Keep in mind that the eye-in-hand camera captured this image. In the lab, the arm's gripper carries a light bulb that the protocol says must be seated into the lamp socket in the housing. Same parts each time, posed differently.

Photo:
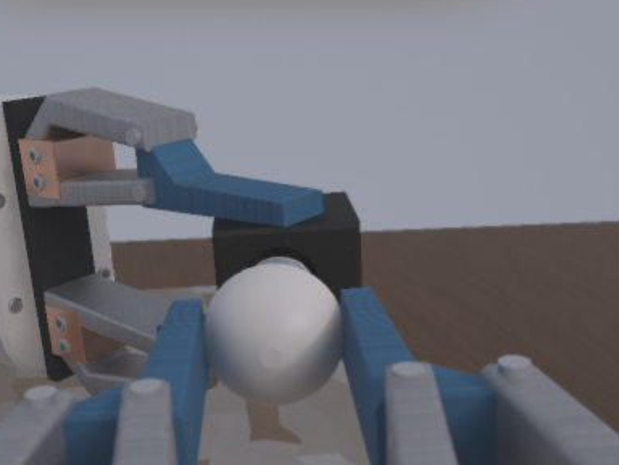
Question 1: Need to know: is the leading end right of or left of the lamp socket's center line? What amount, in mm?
0.4 mm left

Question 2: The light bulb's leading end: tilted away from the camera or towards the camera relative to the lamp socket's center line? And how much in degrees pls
4.3° away

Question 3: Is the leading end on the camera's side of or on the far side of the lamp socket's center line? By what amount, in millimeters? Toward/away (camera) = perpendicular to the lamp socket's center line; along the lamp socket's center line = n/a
0.3 mm to the camera's side

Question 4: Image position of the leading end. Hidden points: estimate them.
(279, 289)

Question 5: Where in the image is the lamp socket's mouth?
(281, 282)

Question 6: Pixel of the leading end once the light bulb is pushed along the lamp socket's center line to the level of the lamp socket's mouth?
(279, 281)

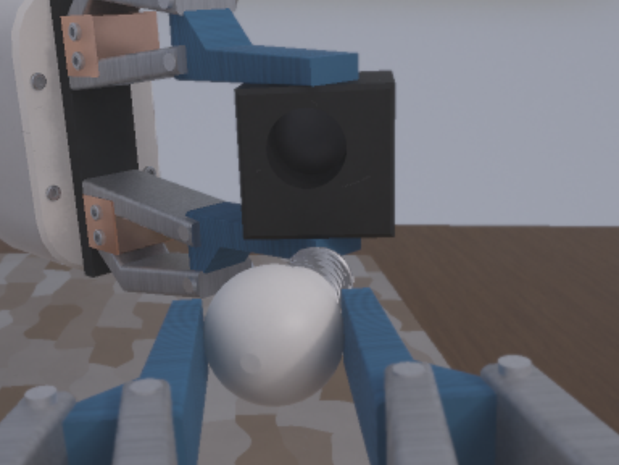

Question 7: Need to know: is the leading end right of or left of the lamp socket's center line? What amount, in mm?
4.0 mm right

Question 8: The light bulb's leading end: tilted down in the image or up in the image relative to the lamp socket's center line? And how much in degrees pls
0.8° up

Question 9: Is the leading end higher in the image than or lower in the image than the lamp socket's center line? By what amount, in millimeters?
29.8 mm lower

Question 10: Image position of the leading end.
(319, 279)

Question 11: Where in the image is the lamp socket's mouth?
(306, 148)

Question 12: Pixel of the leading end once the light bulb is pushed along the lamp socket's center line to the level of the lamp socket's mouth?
(320, 275)

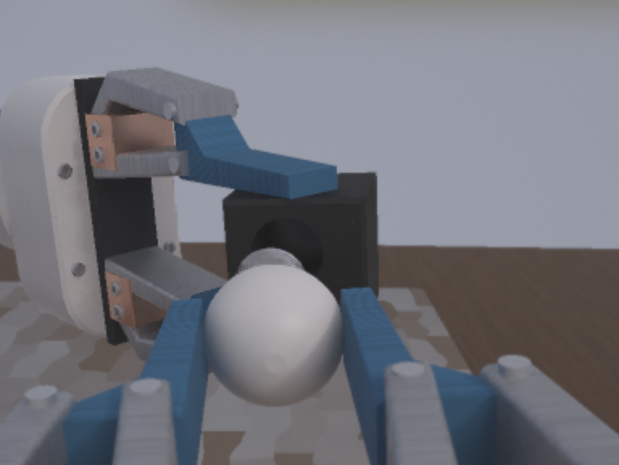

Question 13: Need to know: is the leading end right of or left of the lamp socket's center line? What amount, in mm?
1.5 mm left

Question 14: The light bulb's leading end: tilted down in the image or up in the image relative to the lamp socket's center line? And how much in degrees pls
0.5° up

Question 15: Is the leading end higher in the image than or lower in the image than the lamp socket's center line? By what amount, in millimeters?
3.0 mm lower

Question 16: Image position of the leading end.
(270, 280)

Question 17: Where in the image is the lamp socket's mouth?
(286, 253)

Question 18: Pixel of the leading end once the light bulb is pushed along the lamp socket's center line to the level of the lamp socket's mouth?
(280, 265)

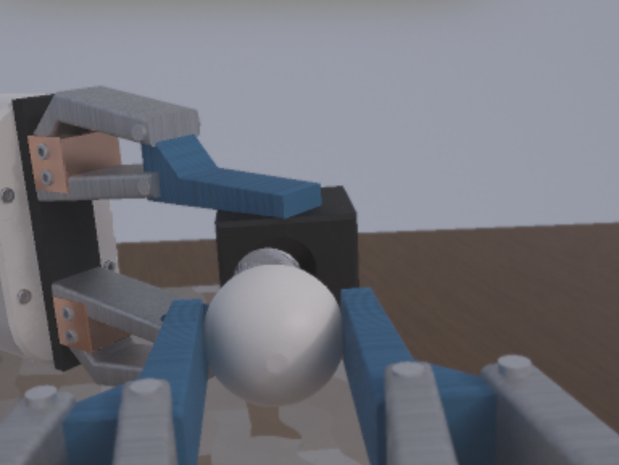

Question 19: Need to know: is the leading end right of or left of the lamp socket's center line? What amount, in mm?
3.5 mm left

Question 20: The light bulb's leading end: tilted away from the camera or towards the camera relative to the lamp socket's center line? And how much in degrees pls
0.2° towards

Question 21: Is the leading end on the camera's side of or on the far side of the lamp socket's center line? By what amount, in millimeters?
2.9 mm to the camera's side

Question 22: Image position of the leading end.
(267, 280)

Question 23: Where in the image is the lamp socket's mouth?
(281, 271)

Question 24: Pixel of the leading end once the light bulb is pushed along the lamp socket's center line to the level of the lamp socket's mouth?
(266, 262)

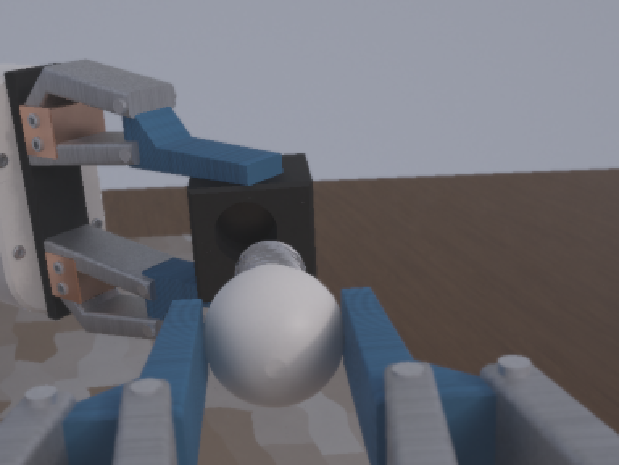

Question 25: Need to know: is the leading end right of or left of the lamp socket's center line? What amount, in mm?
5.9 mm right

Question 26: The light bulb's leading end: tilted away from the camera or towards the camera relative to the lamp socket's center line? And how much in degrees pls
0.0°

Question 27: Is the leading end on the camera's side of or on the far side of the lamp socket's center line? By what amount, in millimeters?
5.0 mm to the camera's side

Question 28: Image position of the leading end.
(269, 272)

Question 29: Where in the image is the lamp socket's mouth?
(246, 232)

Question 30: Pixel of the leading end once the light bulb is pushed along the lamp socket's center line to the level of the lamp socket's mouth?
(266, 215)

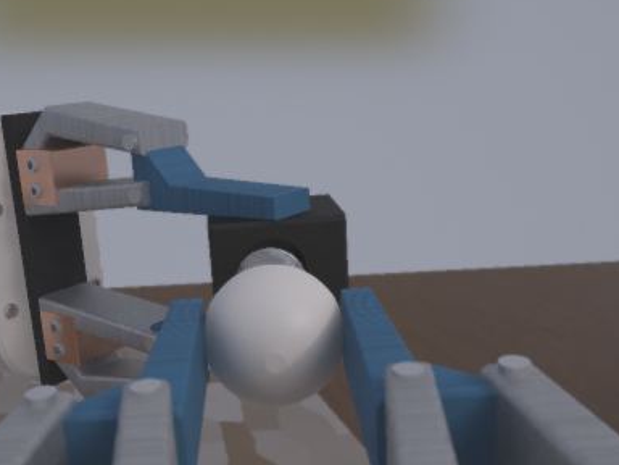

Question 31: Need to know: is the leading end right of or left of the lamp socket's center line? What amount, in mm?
1.8 mm left

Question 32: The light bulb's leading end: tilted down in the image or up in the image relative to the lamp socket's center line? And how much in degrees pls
3.3° up

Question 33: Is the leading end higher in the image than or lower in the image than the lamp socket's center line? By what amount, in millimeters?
3.0 mm higher

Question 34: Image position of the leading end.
(270, 280)

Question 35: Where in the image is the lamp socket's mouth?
(272, 273)

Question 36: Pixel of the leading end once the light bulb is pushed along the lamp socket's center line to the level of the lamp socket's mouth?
(265, 261)

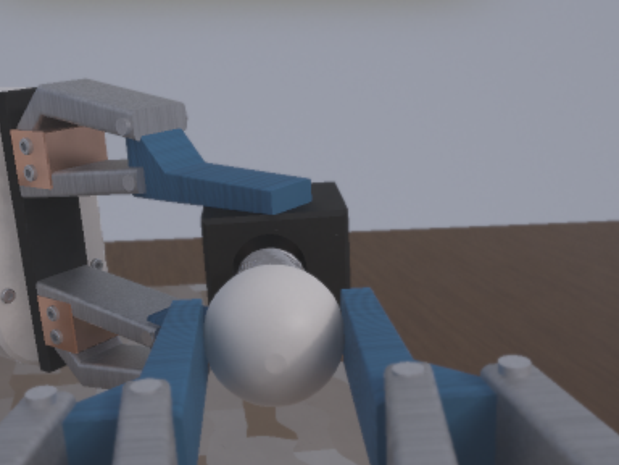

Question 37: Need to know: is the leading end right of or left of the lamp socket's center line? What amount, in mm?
0.0 mm

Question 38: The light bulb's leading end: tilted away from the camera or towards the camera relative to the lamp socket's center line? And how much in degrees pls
0.0°

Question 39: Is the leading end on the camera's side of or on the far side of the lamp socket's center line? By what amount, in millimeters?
0.0 mm

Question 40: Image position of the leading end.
(270, 280)

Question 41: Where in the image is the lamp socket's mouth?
(269, 270)

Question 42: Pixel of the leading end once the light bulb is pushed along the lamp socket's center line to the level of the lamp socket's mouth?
(269, 270)

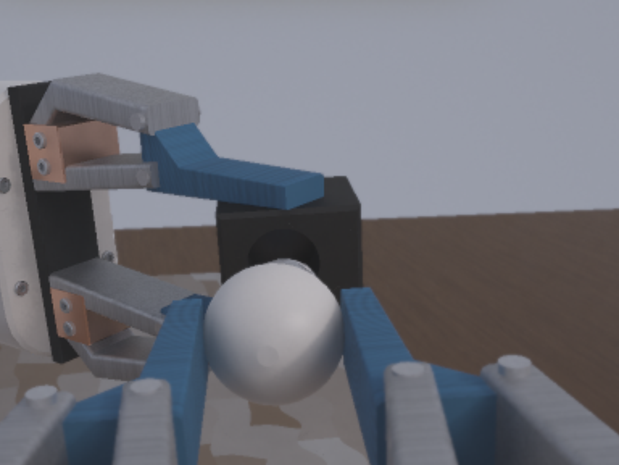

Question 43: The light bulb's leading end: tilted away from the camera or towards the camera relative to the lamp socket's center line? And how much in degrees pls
6.4° away

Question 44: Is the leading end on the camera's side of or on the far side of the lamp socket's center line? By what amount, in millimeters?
3.1 mm to the far side

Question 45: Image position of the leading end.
(285, 292)

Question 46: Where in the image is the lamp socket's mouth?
(283, 264)

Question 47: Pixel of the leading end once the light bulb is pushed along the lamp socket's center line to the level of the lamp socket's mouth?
(283, 276)
